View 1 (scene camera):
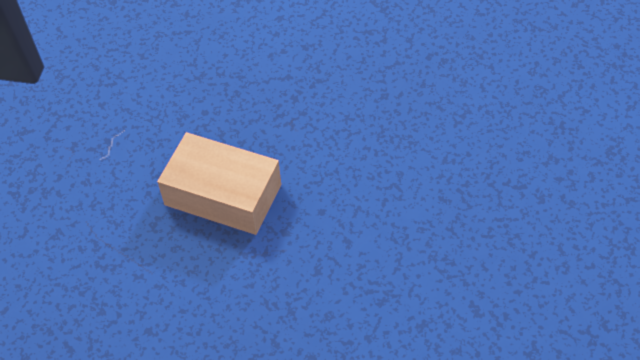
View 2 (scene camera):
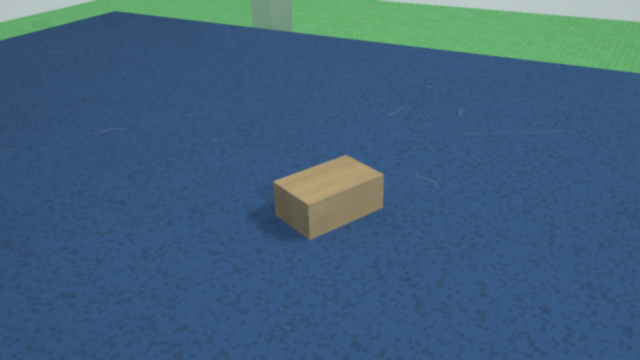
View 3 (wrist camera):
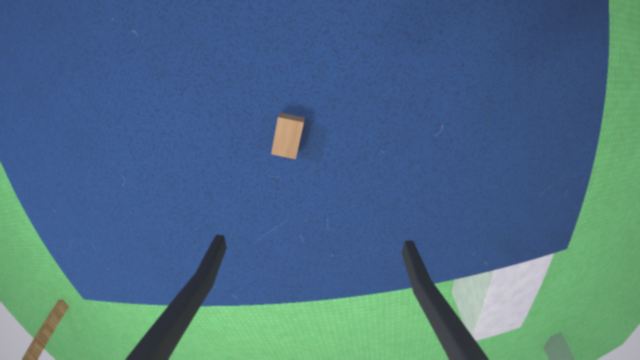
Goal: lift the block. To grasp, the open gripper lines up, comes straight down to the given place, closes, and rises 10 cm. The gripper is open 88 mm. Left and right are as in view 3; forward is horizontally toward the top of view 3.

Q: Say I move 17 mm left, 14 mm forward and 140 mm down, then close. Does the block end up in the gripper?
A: Yes

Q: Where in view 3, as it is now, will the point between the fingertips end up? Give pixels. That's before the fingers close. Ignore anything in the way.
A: [298, 126]

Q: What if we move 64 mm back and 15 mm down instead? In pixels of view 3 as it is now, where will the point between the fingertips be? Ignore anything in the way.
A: [315, 303]

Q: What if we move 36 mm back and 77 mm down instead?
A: [316, 215]

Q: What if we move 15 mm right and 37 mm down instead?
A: [341, 204]

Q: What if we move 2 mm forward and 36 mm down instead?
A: [314, 203]
